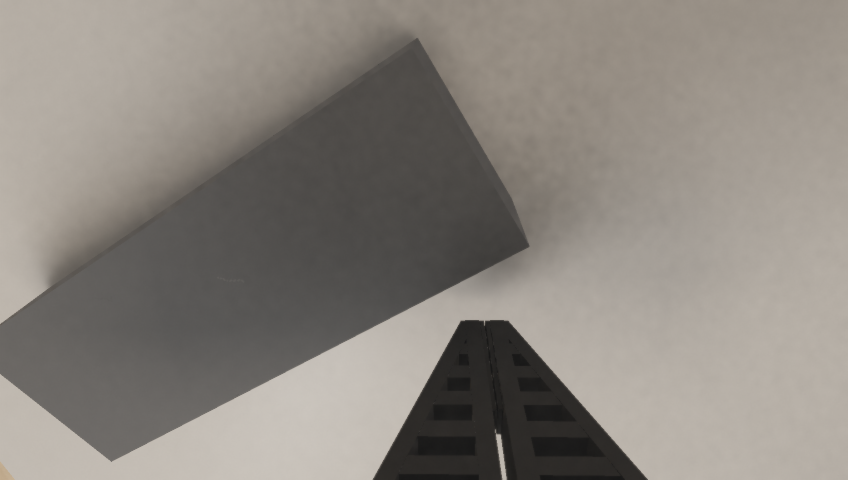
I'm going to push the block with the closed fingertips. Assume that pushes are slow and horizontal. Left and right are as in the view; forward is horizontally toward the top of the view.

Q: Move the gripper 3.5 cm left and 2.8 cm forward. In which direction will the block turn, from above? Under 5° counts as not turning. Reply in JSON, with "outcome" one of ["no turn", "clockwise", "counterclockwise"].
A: {"outcome": "counterclockwise"}

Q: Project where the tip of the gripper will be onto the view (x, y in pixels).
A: [320, 214]

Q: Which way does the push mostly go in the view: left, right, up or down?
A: left

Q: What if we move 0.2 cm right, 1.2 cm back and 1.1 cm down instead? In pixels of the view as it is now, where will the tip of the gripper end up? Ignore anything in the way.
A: [484, 342]

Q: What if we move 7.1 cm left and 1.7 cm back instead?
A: [192, 382]
